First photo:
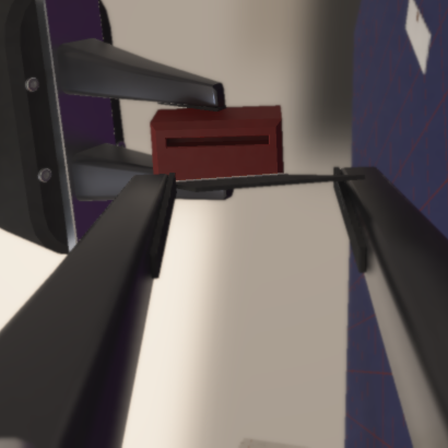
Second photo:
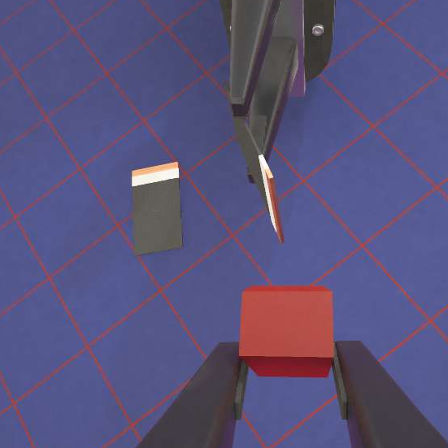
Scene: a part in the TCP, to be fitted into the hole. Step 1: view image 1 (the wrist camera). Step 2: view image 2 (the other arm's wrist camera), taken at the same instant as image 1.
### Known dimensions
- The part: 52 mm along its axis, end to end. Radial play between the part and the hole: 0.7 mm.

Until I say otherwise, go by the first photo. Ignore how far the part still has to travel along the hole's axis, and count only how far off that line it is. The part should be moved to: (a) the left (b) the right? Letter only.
a
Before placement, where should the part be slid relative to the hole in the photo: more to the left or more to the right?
It should be slid more to the left.
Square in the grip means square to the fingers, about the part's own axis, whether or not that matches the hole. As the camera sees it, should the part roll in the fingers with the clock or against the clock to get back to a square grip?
with the clock
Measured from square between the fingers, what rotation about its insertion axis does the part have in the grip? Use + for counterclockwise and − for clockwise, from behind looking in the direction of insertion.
2°
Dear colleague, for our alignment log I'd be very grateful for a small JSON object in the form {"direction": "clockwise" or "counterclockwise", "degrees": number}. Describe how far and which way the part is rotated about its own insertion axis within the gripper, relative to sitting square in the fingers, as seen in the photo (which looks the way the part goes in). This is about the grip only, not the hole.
{"direction": "counterclockwise", "degrees": 2}
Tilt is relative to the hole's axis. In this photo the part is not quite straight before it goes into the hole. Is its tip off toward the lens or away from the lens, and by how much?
Away from the lens, 24°
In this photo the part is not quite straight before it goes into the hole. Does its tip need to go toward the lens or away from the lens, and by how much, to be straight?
Toward the lens, 24°
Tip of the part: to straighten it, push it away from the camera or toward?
Toward
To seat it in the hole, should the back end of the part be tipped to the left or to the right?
left
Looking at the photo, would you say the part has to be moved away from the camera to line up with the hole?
Yes
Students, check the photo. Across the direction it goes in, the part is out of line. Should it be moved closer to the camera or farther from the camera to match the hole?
Farther
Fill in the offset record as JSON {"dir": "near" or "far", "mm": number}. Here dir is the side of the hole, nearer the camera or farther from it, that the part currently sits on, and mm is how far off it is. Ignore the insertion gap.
{"dir": "near", "mm": 0.7}
